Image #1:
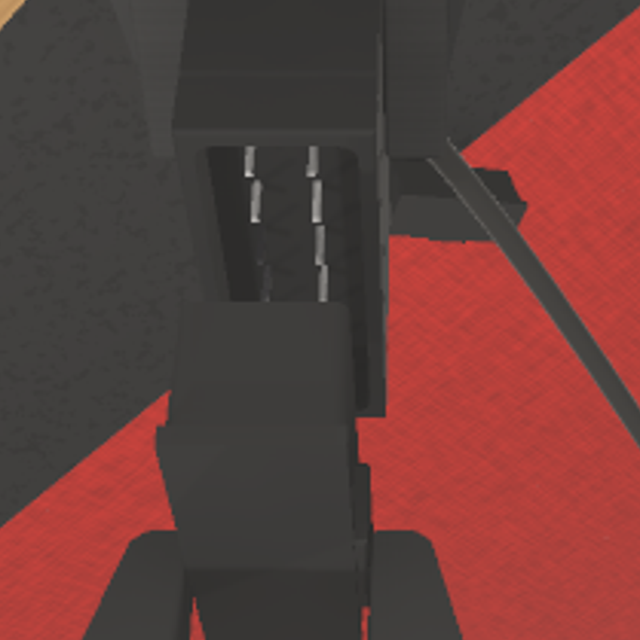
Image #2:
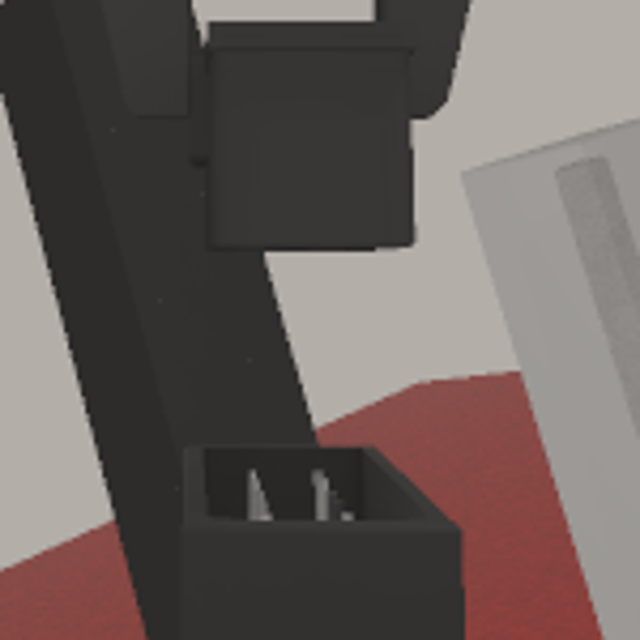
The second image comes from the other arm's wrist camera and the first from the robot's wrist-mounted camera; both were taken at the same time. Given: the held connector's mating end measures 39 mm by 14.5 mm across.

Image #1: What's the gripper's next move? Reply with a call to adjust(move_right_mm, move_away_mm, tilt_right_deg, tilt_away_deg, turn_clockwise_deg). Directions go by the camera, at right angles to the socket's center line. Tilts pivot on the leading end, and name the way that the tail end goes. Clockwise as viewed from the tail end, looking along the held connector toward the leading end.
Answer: adjust(0.0, 0.0, 0, 0, 0)
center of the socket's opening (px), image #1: (291, 293)
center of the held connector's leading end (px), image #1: (281, 435)
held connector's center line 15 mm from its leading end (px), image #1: (273, 569)
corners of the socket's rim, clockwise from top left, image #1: (191, 146), (358, 146), (370, 410), (237, 410)
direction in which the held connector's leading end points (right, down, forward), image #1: [0.00, -0.84, 0.55]
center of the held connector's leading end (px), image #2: (294, 250)
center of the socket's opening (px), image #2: (297, 477)
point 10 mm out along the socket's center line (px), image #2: (296, 350)
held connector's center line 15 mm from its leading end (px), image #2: (292, 71)
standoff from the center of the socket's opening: 1.81 cm
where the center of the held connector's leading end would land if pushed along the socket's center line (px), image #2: (297, 477)
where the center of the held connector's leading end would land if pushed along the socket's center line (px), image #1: (291, 293)
